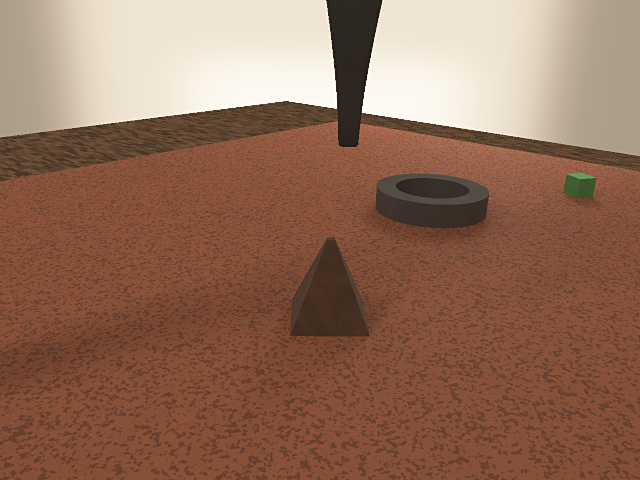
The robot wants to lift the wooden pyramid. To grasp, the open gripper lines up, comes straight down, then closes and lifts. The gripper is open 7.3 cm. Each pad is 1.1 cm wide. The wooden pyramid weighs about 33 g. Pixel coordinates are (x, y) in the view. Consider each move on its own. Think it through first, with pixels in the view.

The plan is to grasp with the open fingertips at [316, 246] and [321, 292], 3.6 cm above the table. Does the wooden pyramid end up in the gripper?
Way in: clear.
The fingers overlap it by 2.1 cm from their tips.
Width at the pads: 2.1 cm
Once gripped, the pads press on it about 20° from head-on.
Weight: about 33 g
Center of mass: [329, 296], 0.6 cm horizontally from the middle of where it's gripped
The pads can hold that.
Answer: Yes.

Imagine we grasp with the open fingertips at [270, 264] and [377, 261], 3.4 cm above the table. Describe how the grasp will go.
Way in: clear.
The fingers overlap it by 1.1 cm from their tips.
Width at the pads: 2.2 cm
Once gripped, the pads press on it about 25° from head-on.
Weight: about 33 g
Center of mass: [329, 296], 0.9 cm horizontally from the middle of where it's gripped
The pads can hold that.
Answer: It's held firmly, and lifts cleanly.

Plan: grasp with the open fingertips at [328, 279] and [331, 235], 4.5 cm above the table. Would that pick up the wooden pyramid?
Way in: clear.
The fingers overlap it by 1.2 cm from their tips.
Width at the pads: 1.4 cm
Once gripped, the pads press on it about 20° from head-on.
Weight: about 33 g
Center of mass: [329, 296], 0.0 cm horizontally from the middle of where it's gripped
The pads can hold that.
Answer: Yes

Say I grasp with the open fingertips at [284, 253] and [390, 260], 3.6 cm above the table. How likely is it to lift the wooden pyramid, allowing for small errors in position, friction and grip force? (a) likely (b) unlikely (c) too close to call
Way in: clear.
Between the pads: nothing. They close 0.3 cm to the side of it.
Answer: b

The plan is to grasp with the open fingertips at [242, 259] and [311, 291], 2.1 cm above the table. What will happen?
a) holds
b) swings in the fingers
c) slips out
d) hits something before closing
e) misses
Way in: a finger hits the wooden pyramid at [324, 248].
Answer: d
